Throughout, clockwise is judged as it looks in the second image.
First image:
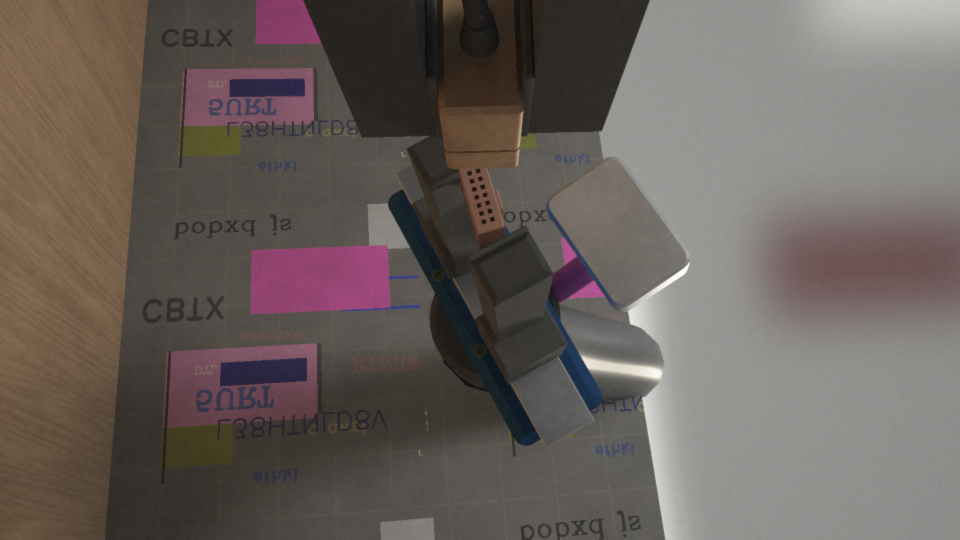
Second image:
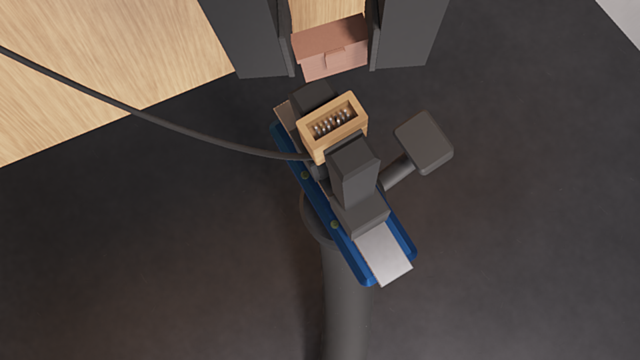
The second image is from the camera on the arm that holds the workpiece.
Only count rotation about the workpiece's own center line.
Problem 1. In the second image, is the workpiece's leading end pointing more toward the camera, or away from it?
away

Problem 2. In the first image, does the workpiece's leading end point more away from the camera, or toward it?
toward

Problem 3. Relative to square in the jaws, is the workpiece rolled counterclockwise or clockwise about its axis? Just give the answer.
counterclockwise

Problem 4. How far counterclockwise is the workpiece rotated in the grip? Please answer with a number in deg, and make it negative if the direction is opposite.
13
